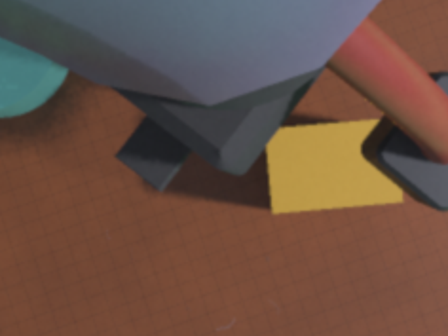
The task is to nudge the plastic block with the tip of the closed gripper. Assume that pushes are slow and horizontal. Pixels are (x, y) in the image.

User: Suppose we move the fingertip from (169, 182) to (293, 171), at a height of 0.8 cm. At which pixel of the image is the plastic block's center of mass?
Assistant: (330, 167)

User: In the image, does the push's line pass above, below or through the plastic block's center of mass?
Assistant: Through it

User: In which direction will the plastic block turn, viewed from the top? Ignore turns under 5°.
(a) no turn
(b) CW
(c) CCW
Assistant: a
